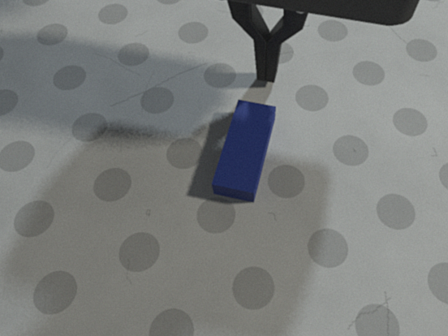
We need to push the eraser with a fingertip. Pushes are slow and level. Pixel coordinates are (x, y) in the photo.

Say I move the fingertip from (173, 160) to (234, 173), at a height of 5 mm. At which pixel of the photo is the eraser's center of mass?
(245, 149)

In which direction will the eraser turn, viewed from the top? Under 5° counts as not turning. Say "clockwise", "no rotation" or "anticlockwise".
anticlockwise
